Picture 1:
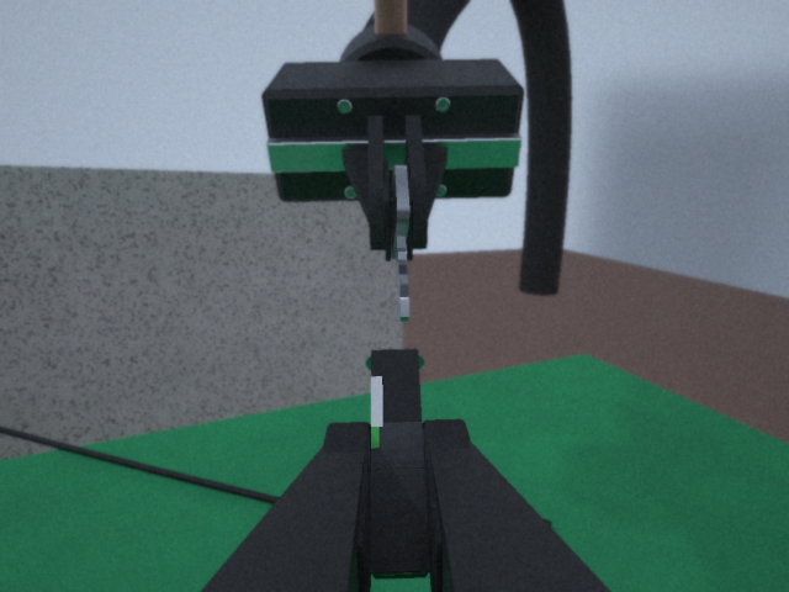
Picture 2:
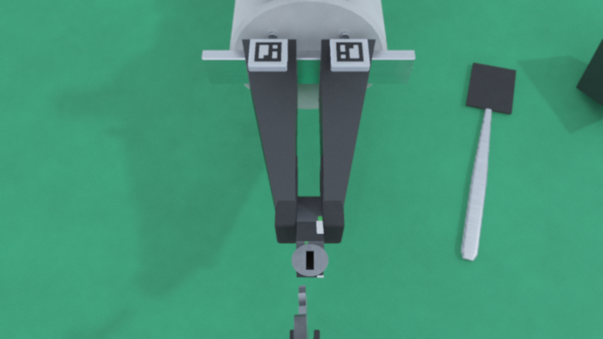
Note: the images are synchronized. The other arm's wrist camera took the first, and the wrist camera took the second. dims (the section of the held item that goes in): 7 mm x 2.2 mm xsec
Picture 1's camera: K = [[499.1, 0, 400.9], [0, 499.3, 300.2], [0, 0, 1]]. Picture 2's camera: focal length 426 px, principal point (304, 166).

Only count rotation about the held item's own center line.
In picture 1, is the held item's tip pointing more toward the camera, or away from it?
Toward
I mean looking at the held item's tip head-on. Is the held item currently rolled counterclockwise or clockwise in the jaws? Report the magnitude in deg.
5° clockwise
